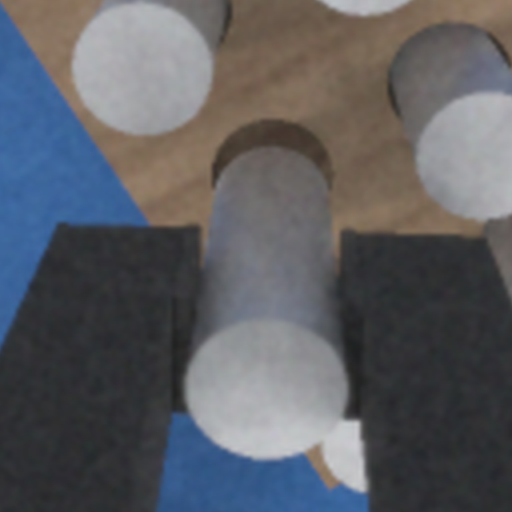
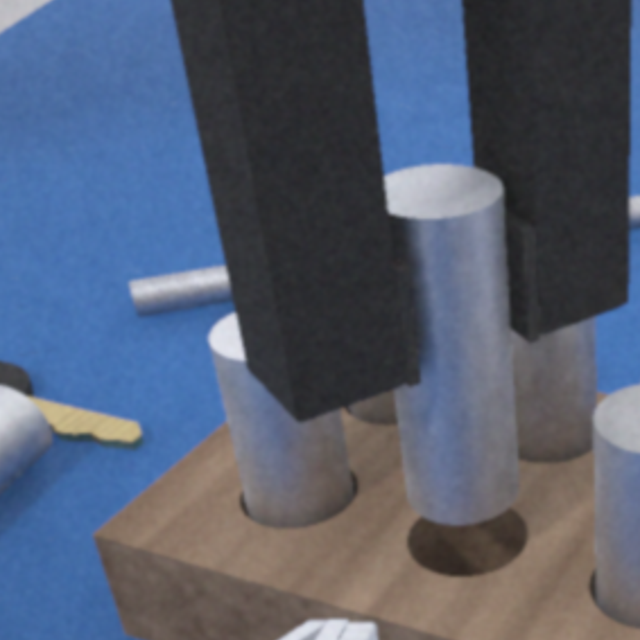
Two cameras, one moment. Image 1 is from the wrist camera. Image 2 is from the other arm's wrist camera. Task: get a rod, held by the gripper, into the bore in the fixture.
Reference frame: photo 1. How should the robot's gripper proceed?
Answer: It's lined up and straight, so slide it straight in.
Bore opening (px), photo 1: (272, 175)
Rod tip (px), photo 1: (271, 200)
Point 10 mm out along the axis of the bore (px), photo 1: (271, 205)
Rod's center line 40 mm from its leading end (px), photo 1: (266, 369)
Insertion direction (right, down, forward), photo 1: [0.03, -0.31, 0.95]
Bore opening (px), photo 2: (468, 536)
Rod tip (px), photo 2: (463, 489)
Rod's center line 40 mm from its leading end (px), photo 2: (439, 219)
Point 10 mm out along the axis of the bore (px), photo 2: (462, 479)
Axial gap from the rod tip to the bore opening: 8 mm
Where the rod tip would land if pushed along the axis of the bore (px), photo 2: (468, 536)
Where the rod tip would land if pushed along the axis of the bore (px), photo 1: (272, 175)
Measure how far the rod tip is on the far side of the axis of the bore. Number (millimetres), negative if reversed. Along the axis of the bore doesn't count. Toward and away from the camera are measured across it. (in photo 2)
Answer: 0
